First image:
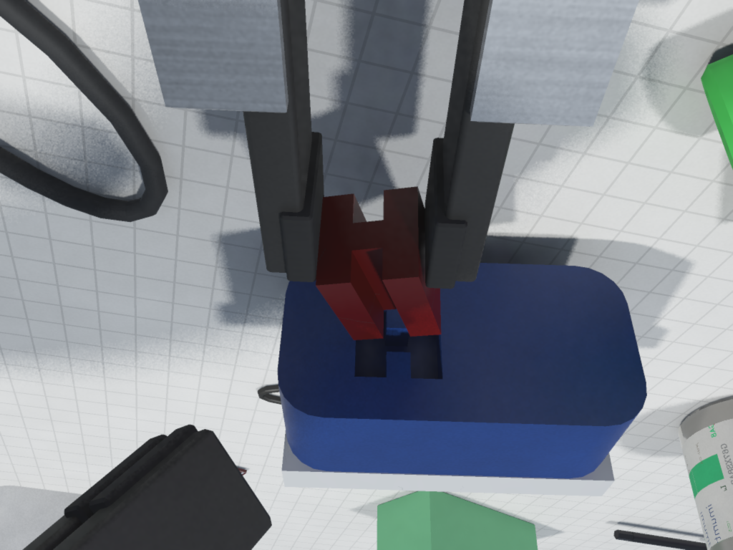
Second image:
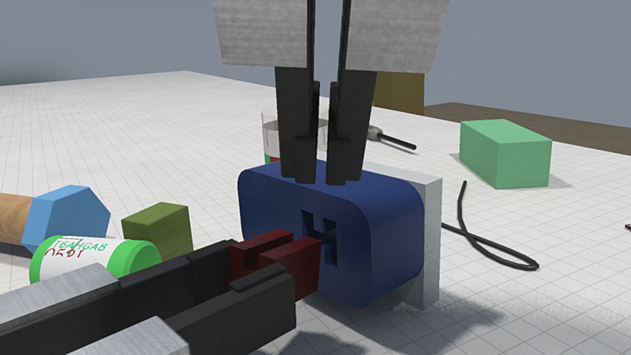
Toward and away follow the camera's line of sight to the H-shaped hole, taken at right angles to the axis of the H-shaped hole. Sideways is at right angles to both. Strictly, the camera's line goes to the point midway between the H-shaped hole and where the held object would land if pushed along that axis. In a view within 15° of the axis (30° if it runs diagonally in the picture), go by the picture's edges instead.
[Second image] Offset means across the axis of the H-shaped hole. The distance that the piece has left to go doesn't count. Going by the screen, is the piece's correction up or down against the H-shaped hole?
The correction is up on the screen.
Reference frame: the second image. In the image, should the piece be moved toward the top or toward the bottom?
Top
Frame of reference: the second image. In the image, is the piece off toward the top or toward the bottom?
Bottom
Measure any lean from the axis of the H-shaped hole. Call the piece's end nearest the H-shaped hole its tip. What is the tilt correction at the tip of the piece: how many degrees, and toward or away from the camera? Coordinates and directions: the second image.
17.6° toward the camera
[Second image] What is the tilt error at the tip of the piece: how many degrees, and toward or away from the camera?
17.6° away from the camera
